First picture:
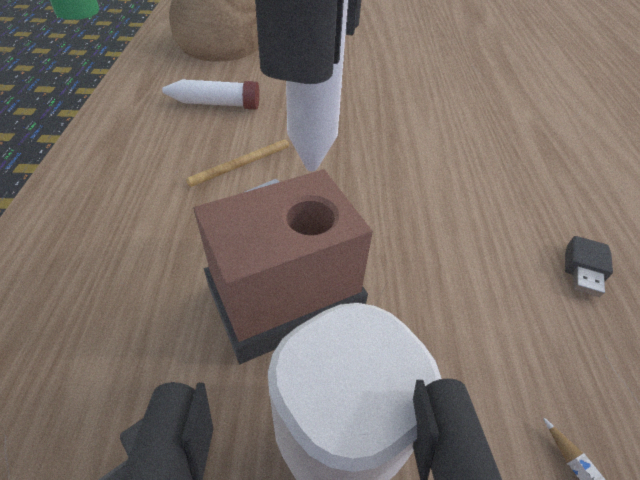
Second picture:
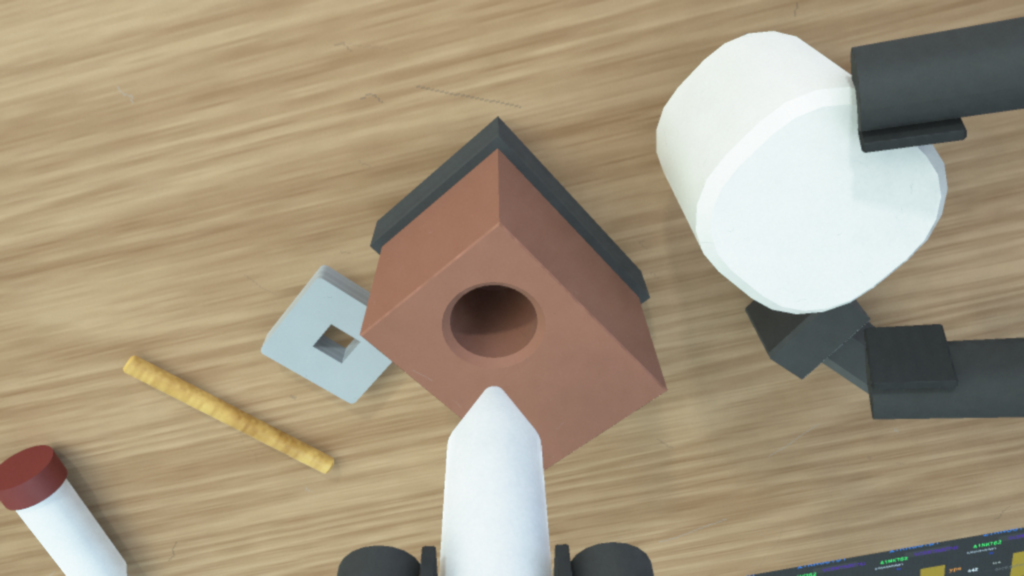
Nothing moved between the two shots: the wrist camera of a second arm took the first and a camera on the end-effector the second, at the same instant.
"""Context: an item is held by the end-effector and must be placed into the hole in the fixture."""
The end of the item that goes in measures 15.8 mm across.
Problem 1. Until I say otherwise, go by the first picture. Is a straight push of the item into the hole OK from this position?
Yes. It's lined up and straight, so slide it straight in.
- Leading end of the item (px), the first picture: [311, 167]
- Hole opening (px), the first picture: [310, 214]
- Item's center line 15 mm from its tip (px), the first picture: [312, 129]
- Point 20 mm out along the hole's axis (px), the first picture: [311, 172]
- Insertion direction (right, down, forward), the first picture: [-0.03, 0.66, 0.75]
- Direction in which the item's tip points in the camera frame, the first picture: [-0.03, 0.66, 0.75]
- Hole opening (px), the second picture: [493, 326]
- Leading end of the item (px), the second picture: [493, 394]
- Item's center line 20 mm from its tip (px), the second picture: [494, 473]
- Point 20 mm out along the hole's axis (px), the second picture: [494, 387]
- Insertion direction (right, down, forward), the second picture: [-0.02, -0.52, 0.85]
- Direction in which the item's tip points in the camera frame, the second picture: [-0.03, -0.52, 0.85]
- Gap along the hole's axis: 22.3 mm
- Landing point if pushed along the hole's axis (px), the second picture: [493, 326]
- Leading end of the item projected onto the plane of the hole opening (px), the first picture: [310, 214]
